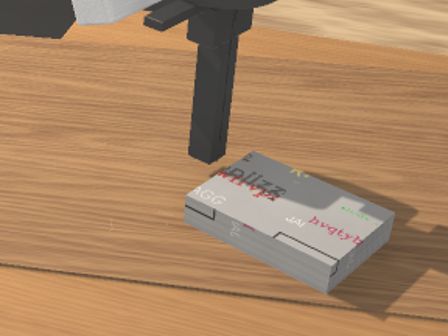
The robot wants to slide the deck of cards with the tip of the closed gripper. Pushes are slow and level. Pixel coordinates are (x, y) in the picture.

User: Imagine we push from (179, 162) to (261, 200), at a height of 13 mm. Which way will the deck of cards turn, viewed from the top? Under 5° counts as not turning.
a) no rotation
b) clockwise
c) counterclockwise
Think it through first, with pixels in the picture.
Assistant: In the picture, it goes mostly right.
The center of mass is at (287, 217). Projected to the push's height, it's at (287, 212).
The push's line passes through the center of mass.
Pushing right, through the center of mass, slides it with almost no turn.
Answer: a
